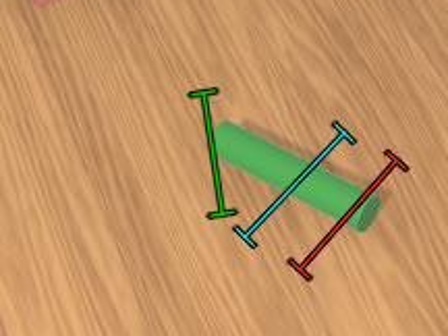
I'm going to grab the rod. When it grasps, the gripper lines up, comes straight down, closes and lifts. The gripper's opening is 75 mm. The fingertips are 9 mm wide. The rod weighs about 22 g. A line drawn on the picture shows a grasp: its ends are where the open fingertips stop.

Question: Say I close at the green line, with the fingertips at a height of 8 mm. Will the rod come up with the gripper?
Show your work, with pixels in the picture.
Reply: Open fingertips: (203, 92) and (222, 214)
Way in: clear.
The fingers overlap it by 10 mm from their tips.
They meet a corner or a slope.
That's too steep for friction to hold.
Answer: No.
